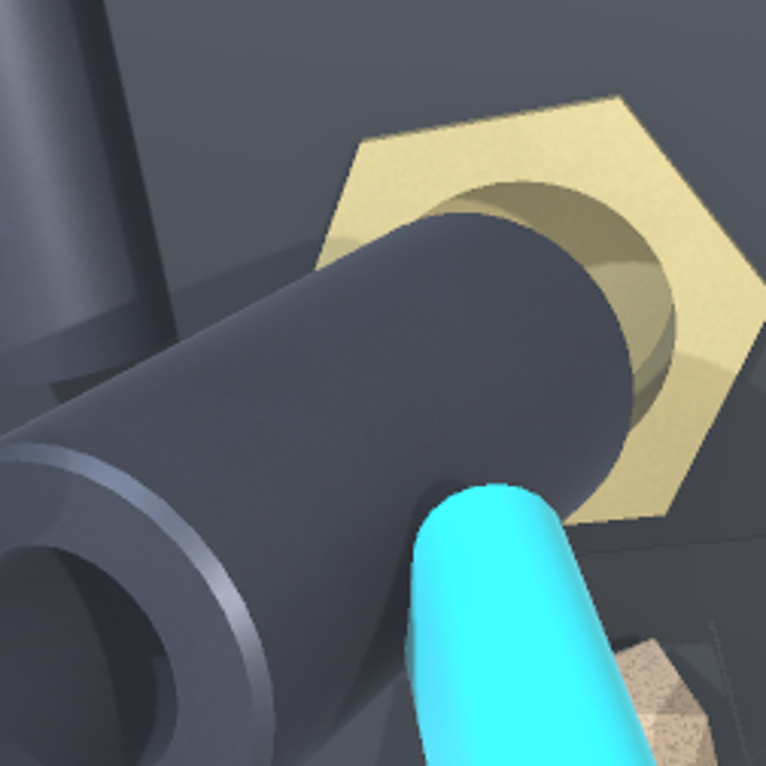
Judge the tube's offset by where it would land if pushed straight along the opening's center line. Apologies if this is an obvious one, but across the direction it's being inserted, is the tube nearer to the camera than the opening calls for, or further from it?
nearer
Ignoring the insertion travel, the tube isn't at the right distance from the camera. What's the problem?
It's too close to the camera.
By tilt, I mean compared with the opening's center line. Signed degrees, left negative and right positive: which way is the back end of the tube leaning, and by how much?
-19°
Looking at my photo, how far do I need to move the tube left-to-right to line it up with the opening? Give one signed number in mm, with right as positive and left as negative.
+3.8 mm
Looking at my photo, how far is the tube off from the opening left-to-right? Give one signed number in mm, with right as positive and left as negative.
-3.8 mm
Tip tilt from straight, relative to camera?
4° toward the camera.
